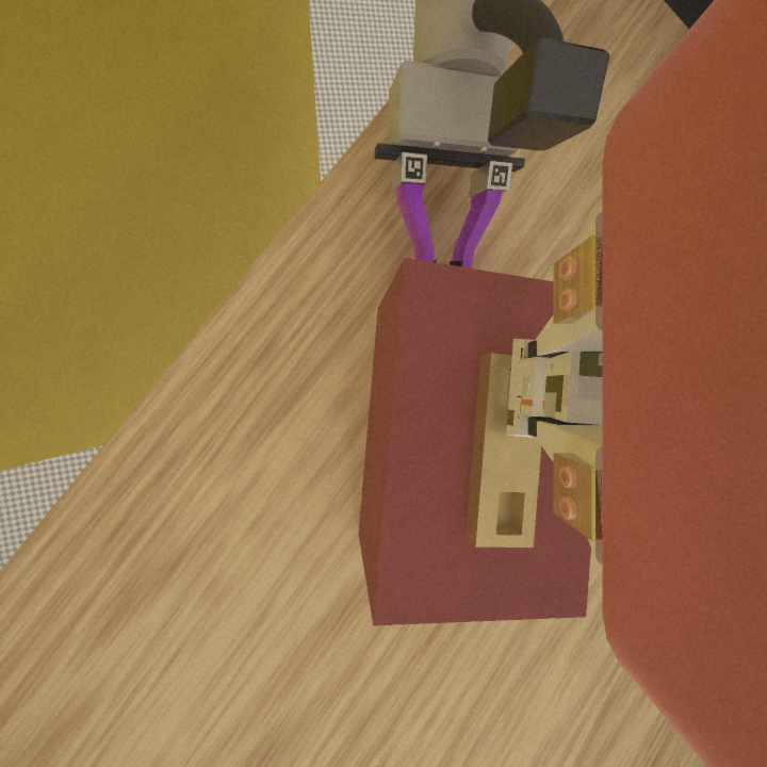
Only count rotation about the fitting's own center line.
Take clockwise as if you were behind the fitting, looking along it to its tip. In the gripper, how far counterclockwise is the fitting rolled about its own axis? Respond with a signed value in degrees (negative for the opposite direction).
-4.3
